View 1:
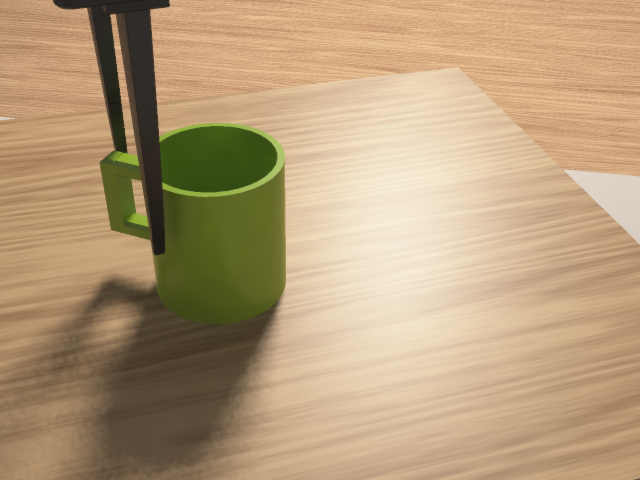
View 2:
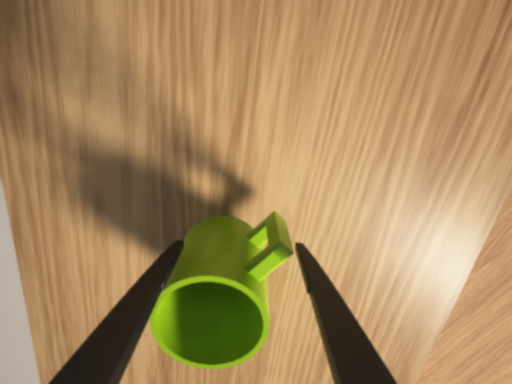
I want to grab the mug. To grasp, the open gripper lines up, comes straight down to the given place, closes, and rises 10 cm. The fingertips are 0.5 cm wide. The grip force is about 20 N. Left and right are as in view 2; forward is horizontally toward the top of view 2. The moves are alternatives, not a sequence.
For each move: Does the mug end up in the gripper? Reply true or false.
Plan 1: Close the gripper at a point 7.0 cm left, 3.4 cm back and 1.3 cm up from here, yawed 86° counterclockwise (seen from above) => false
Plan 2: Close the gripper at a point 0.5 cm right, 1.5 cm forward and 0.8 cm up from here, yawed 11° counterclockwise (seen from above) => false
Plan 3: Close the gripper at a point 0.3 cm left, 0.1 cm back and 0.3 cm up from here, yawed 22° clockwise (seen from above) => true
